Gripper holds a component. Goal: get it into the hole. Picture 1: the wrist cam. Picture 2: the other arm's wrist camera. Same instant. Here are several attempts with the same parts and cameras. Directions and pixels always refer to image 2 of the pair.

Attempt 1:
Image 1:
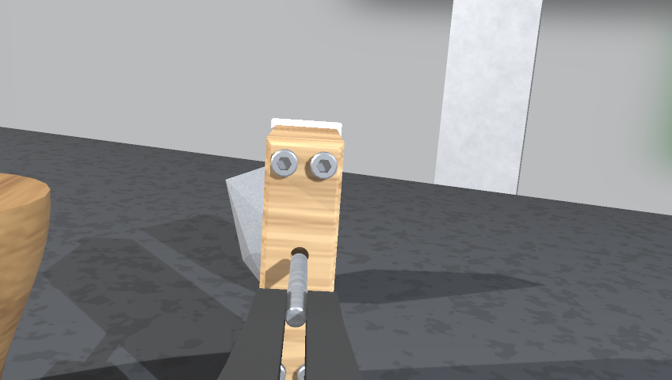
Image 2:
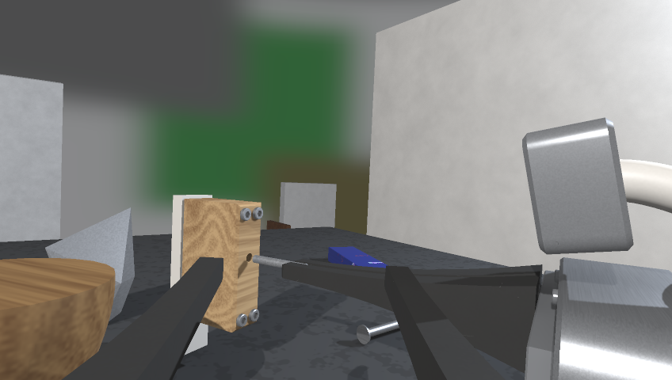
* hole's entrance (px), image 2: (249, 257)
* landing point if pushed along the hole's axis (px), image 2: (249, 257)

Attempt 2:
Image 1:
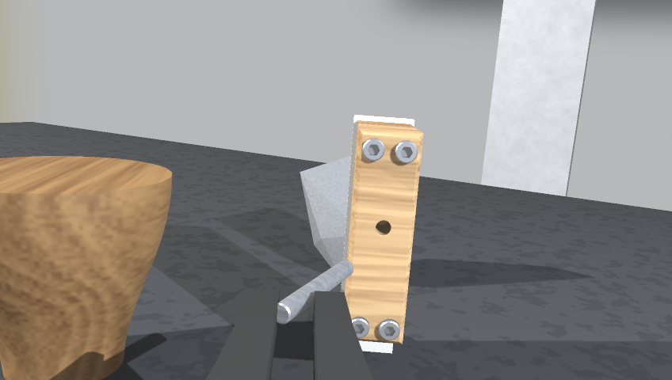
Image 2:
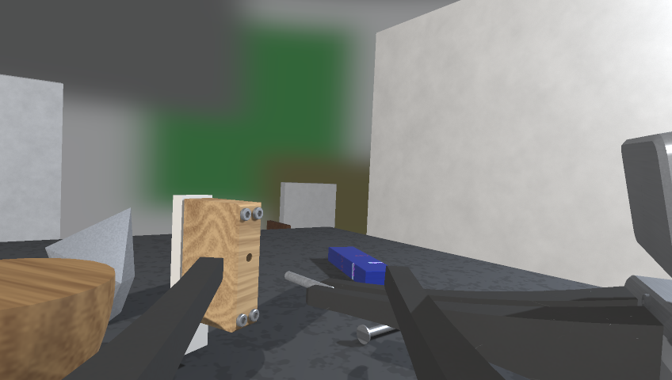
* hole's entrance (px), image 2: (249, 257)
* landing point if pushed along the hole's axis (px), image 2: (235, 264)

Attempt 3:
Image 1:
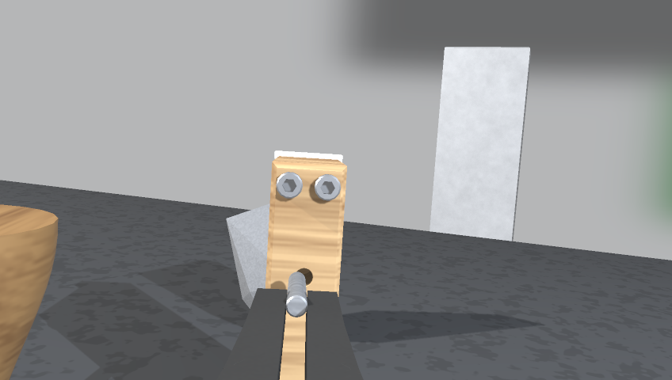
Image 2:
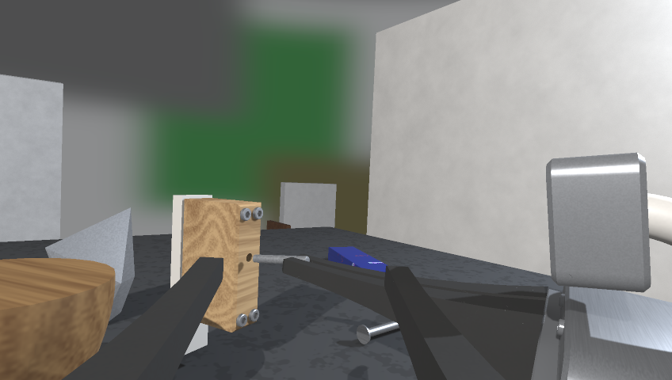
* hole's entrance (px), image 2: (249, 257)
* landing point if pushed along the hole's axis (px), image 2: (247, 257)

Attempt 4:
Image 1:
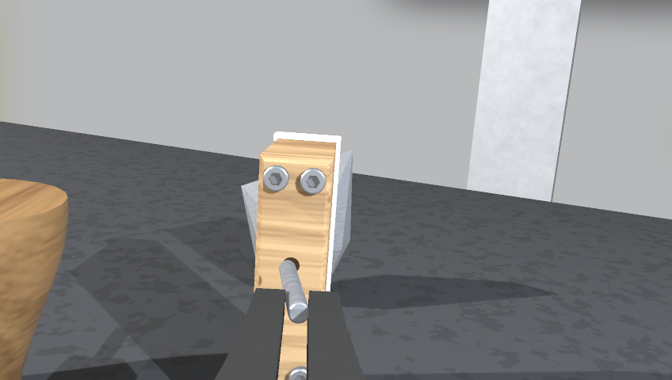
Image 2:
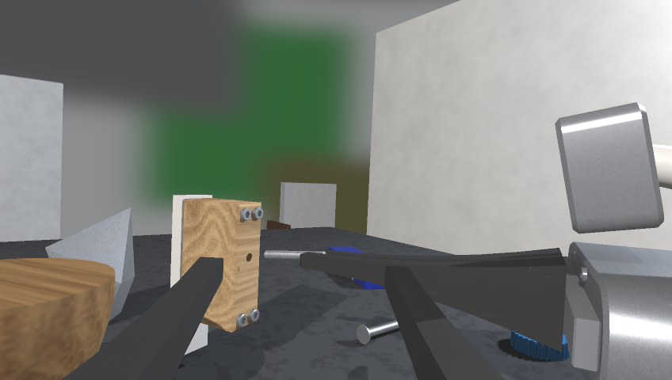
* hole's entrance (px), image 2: (249, 257)
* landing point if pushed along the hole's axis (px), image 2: (249, 251)

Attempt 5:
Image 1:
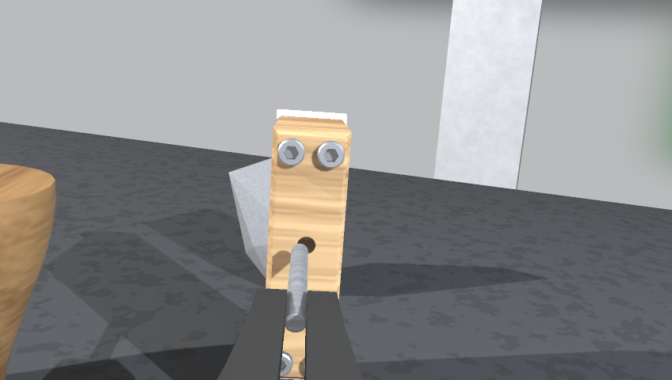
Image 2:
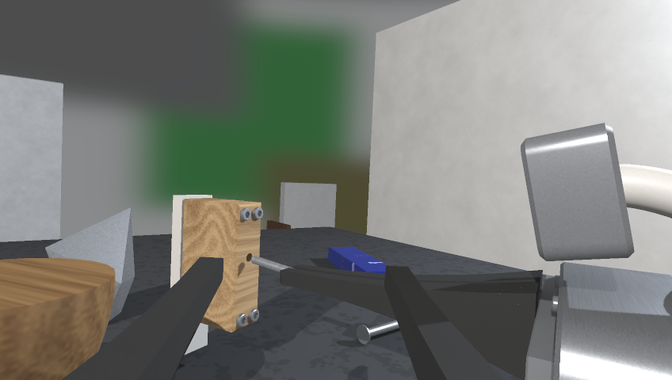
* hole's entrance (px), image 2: (249, 257)
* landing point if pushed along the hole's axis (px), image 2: (247, 258)
